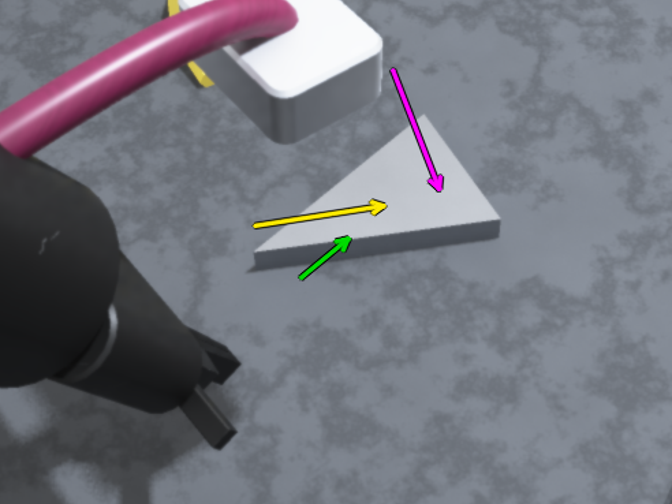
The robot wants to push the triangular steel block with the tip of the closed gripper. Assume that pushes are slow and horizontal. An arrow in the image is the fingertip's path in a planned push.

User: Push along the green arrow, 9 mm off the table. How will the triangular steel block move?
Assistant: It slides, and turns clockwise by about 10° (seen from above).
